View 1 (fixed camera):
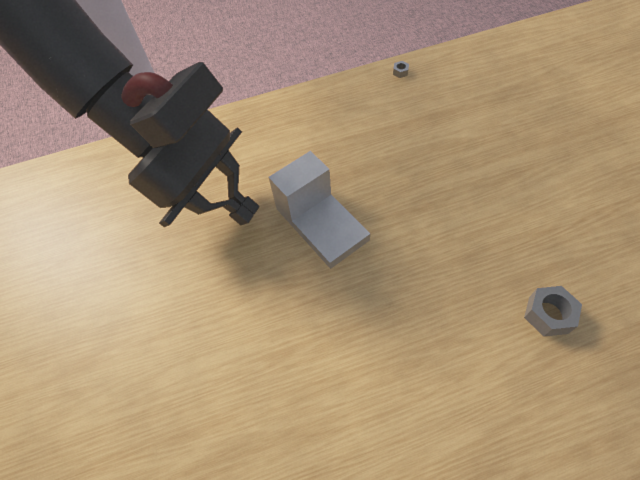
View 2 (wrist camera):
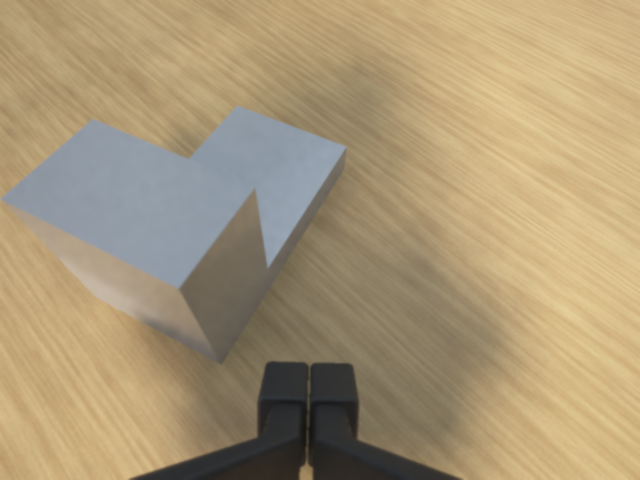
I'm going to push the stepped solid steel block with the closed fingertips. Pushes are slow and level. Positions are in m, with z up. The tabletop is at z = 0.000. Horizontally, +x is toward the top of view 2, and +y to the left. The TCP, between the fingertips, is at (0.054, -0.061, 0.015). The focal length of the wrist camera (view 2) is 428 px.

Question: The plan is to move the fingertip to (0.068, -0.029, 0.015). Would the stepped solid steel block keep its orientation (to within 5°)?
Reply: No.

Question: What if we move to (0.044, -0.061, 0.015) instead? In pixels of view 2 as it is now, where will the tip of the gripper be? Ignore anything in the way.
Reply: (308, 440)

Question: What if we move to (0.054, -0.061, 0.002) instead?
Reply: (308, 405)

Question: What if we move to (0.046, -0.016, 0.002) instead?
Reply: (123, 438)

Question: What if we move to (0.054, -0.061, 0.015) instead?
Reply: (307, 393)
